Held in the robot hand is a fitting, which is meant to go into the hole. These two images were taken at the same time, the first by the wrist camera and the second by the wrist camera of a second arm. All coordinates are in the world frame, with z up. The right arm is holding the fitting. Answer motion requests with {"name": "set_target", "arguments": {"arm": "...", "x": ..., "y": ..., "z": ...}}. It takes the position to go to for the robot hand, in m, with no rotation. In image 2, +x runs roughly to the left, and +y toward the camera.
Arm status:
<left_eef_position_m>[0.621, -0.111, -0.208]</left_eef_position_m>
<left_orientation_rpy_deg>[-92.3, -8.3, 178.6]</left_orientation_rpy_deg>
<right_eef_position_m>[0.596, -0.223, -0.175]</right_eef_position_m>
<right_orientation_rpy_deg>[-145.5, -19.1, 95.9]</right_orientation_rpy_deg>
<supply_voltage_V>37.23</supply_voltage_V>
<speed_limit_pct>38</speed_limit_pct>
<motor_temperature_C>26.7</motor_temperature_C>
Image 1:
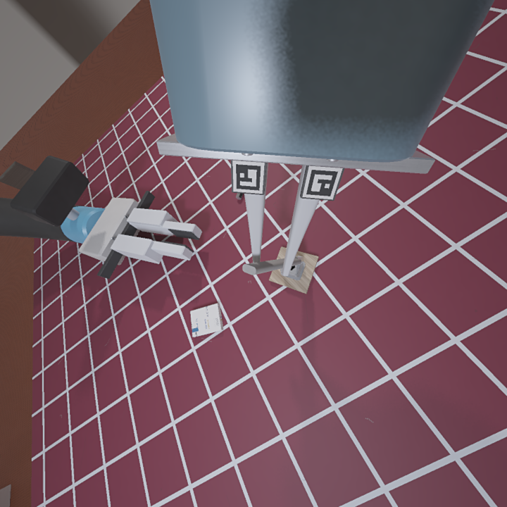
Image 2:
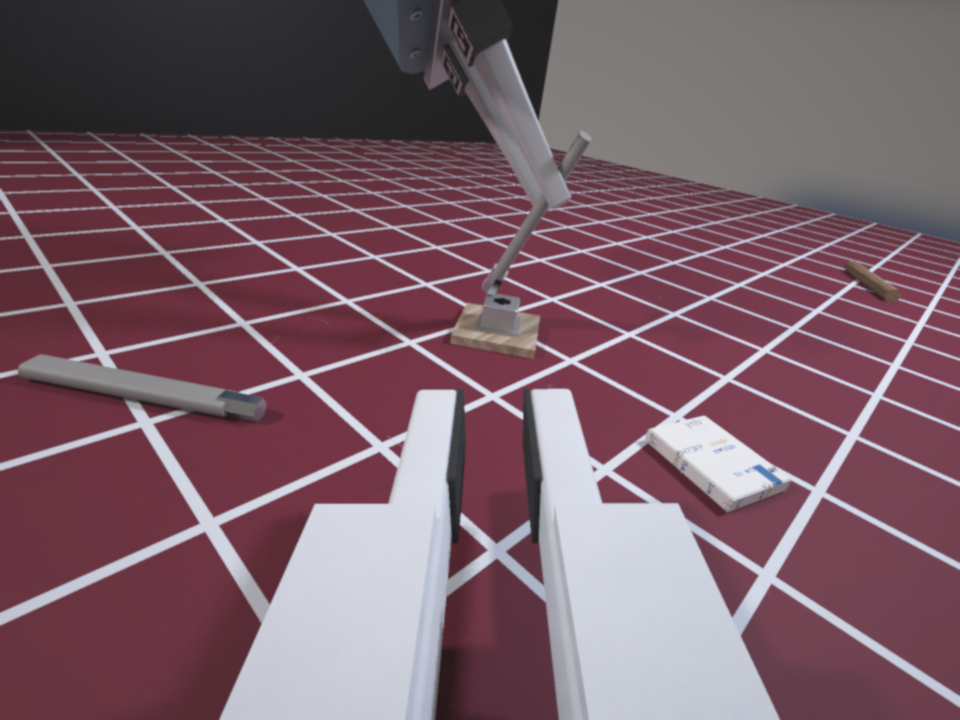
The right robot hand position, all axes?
[0.596, -0.223, -0.175]
